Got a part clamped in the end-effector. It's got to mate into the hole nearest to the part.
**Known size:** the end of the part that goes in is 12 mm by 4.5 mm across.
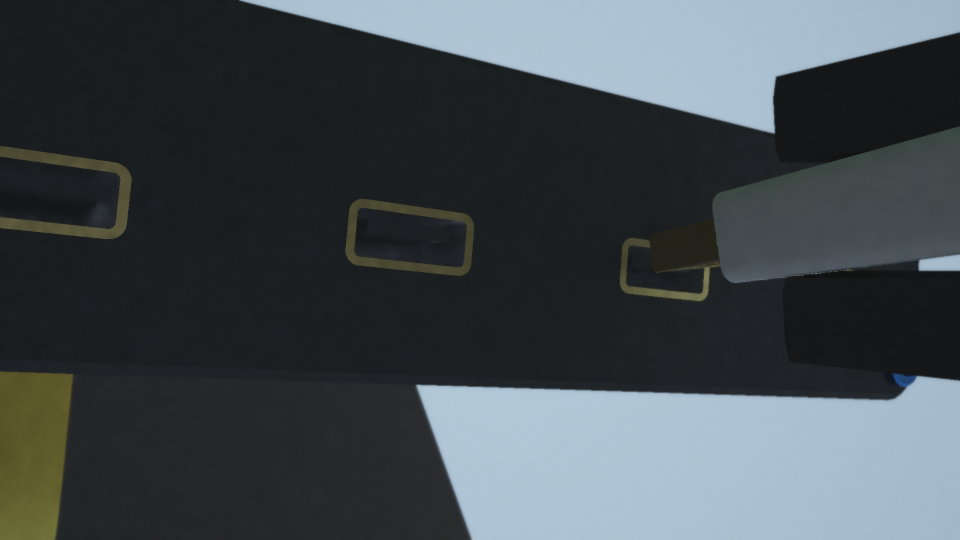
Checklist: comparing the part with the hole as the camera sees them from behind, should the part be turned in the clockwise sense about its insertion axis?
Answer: Yes
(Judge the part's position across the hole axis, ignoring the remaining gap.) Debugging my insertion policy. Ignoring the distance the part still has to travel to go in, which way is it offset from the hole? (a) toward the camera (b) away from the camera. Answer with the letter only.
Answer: a
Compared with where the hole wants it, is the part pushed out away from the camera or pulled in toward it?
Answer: Pulled in
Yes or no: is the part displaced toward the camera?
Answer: Yes
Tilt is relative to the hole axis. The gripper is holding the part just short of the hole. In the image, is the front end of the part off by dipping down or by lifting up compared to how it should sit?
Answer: down
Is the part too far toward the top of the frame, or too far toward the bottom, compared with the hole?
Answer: Too far toward the top
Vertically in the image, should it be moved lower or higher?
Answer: Lower
